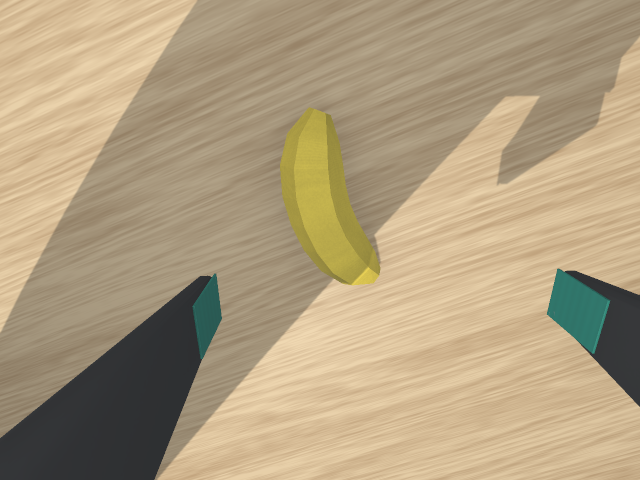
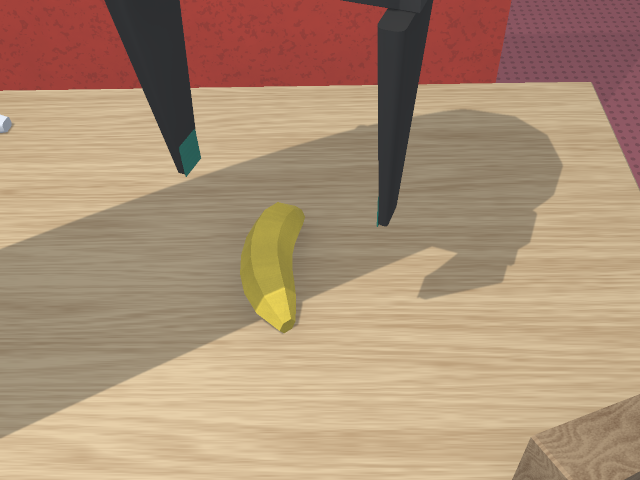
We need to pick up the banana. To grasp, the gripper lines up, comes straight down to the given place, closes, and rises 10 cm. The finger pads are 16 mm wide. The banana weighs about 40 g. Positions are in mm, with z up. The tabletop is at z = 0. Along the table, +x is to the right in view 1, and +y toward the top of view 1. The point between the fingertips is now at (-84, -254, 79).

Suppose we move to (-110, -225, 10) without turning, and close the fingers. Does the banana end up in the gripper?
Yes

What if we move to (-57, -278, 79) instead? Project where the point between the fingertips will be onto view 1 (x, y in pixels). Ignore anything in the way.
(461, 356)

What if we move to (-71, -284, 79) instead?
(417, 372)

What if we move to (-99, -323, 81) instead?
(332, 462)
